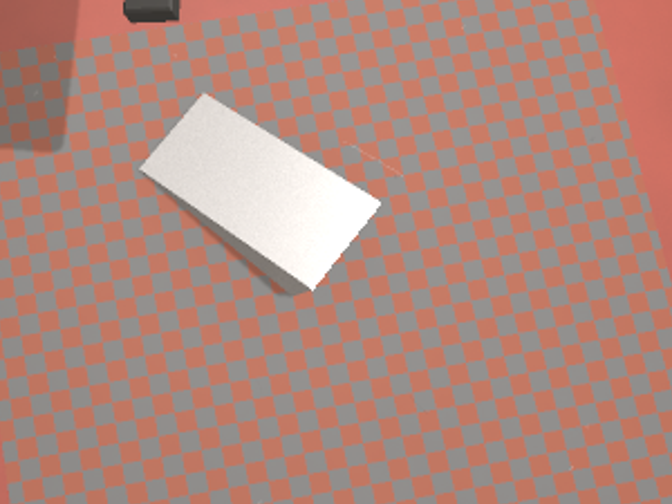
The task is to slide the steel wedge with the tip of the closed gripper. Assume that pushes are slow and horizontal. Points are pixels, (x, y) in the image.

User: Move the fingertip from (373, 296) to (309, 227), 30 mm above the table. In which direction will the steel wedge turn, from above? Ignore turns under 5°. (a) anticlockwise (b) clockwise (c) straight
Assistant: c
